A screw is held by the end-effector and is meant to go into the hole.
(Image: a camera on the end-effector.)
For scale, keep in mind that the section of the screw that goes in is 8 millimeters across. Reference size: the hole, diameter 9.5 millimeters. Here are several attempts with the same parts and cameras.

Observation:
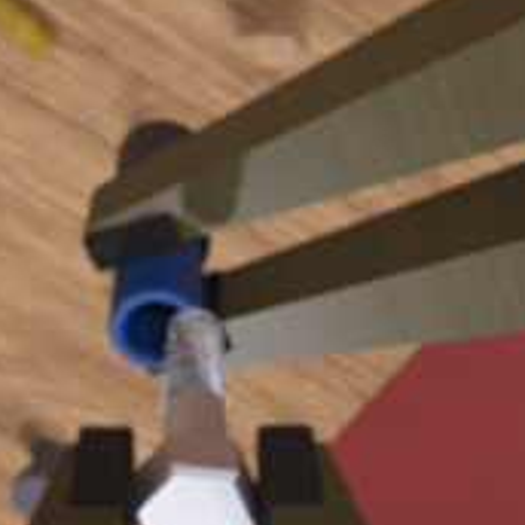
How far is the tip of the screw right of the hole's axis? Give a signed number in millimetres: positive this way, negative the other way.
5.4

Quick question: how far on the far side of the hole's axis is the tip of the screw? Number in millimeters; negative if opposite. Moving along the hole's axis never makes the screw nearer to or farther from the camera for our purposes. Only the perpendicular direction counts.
-3.5

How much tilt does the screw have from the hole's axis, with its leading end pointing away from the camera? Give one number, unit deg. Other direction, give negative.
4.8

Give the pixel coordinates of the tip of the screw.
(194, 333)

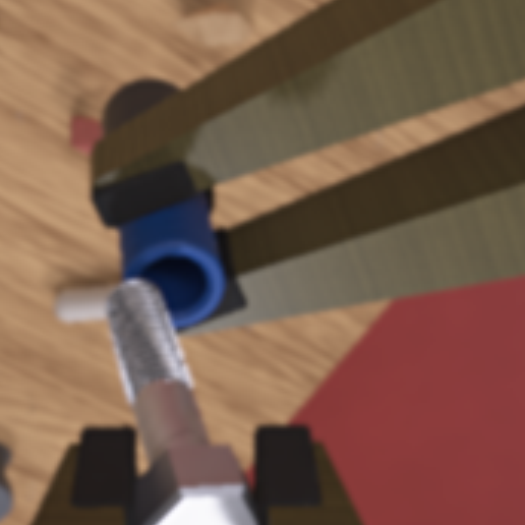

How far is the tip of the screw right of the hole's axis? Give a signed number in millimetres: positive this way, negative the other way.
-5.8

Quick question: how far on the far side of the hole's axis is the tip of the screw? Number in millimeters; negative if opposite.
0.9

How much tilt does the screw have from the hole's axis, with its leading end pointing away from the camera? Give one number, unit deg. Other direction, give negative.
-7.6

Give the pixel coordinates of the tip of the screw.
(132, 301)

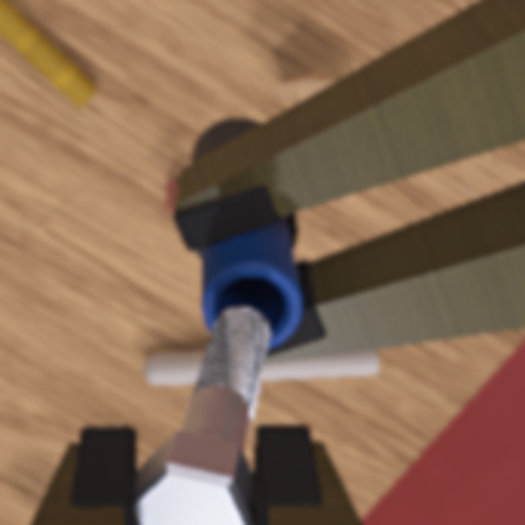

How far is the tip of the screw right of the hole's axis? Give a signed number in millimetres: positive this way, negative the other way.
-1.6

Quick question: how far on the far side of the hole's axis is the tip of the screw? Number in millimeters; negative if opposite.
2.8

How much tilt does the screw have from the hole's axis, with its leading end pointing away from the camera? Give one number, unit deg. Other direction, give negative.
-0.3

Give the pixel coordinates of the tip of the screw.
(242, 330)

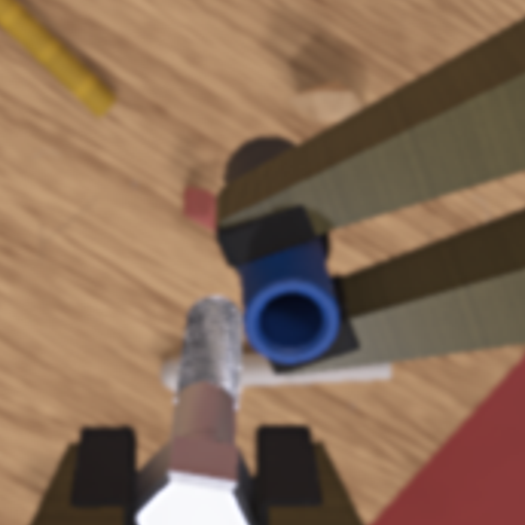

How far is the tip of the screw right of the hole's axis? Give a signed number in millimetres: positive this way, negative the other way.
-10.6

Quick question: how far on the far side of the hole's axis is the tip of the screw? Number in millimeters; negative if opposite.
-6.1

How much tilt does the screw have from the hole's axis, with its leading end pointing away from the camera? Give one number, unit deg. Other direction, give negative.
-4.1

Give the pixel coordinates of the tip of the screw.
(215, 318)

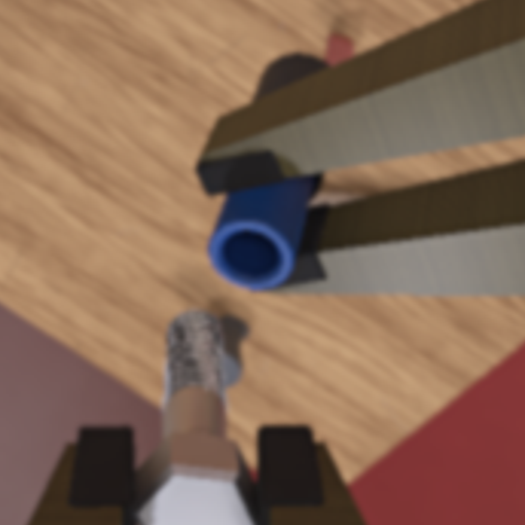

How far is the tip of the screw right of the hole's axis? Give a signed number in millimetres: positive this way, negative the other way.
-4.3

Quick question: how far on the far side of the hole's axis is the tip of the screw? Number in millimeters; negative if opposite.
-5.2

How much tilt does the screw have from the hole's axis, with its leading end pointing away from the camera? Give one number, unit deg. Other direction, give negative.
13.9

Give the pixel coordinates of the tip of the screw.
(194, 333)

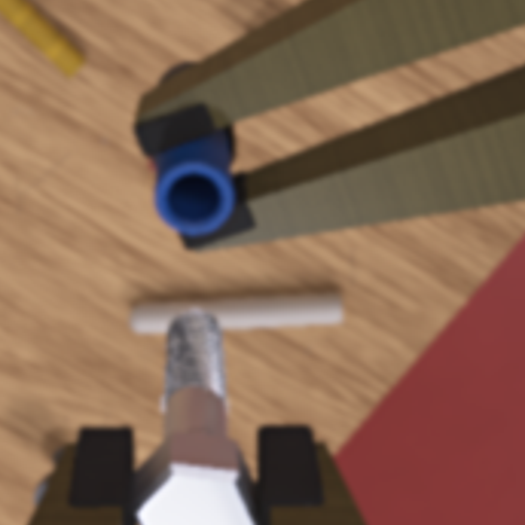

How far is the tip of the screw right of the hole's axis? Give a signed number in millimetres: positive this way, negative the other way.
0.0

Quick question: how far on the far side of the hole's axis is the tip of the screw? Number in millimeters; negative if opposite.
0.0

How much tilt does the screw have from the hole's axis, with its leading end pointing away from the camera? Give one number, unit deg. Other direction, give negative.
0.0

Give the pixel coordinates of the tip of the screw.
(194, 333)

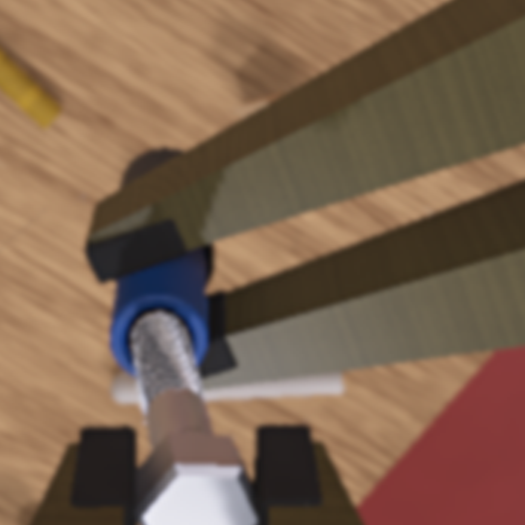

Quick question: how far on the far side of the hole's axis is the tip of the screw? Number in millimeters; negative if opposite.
-1.6

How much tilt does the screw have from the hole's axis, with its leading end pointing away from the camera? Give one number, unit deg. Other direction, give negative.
0.6

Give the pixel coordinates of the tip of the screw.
(158, 336)

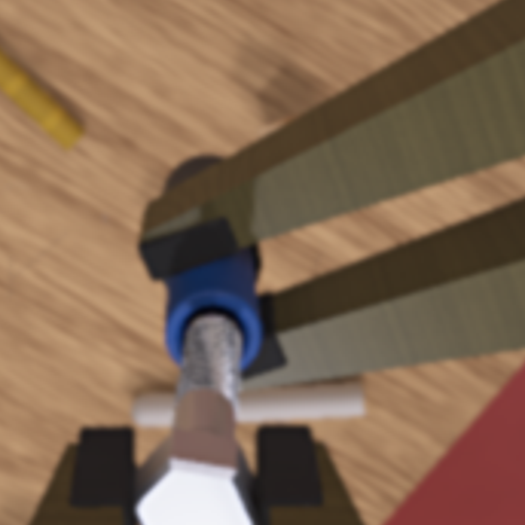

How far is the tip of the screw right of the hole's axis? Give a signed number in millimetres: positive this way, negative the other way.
0.1

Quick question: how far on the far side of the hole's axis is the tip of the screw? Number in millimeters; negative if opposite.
-1.4

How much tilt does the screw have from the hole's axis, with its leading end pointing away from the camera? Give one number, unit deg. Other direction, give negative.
0.0

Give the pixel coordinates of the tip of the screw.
(213, 340)
